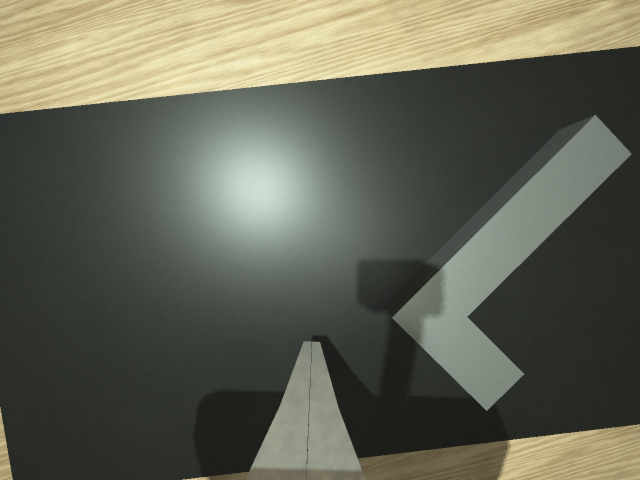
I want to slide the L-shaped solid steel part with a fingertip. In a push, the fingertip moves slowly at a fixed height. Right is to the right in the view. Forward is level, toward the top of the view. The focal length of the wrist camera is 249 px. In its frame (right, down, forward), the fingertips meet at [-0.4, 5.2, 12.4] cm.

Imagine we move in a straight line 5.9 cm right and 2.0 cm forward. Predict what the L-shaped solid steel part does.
It slides along with almost no turn.
